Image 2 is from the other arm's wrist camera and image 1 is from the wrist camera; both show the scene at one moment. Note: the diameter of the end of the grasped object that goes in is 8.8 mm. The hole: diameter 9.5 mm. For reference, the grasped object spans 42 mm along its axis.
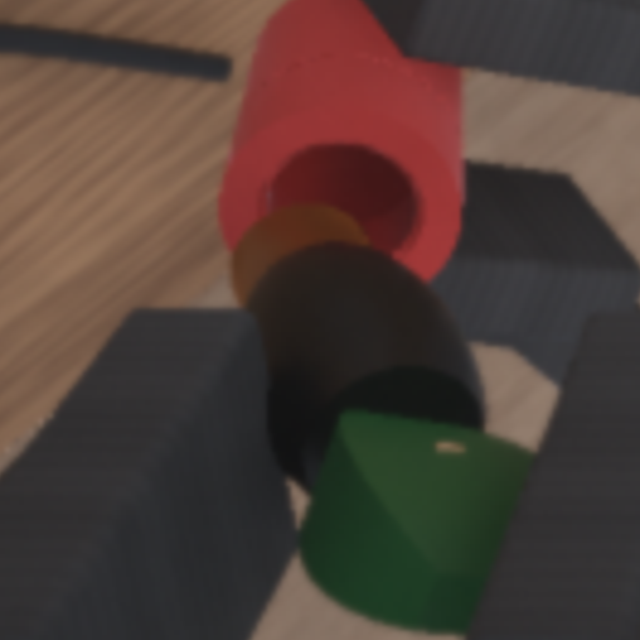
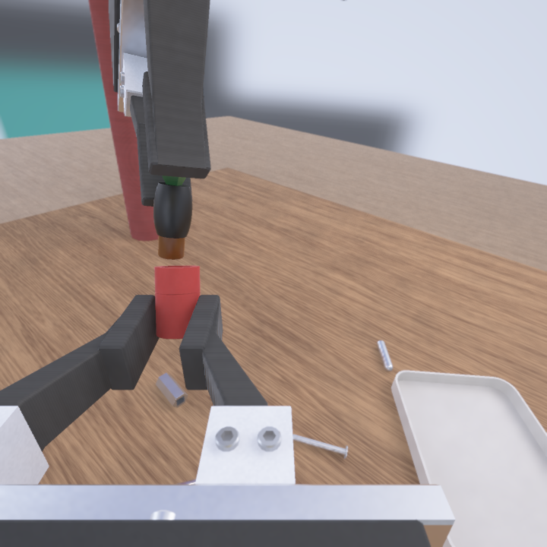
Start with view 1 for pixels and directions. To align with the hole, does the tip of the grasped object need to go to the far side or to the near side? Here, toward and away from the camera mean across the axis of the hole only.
Near side
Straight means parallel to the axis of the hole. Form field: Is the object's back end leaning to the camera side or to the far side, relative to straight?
The back end leans 5° to the camera side.
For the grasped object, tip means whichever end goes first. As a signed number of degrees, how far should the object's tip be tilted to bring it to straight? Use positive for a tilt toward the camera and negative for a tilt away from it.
+5°
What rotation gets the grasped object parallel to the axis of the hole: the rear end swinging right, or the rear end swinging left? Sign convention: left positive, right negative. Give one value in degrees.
15
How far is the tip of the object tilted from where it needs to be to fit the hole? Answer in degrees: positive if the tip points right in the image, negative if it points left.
-15°
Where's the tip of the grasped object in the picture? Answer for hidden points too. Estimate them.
(299,263)
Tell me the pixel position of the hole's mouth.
(341,212)
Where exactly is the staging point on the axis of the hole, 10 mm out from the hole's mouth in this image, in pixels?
(332,284)
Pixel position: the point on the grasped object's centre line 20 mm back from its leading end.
(375,405)
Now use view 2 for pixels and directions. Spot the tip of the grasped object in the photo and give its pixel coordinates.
(171,256)
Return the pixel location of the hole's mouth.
(177,266)
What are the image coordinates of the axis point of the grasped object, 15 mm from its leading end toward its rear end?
(173,213)
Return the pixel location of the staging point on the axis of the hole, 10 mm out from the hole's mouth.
(176,237)
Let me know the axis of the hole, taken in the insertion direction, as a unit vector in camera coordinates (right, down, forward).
[0.00, 1.00, 0.08]
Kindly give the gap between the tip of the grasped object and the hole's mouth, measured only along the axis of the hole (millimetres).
4
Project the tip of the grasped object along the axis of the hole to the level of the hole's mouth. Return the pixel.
(171,266)
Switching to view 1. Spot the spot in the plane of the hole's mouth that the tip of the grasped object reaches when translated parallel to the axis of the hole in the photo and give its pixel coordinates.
(304,237)
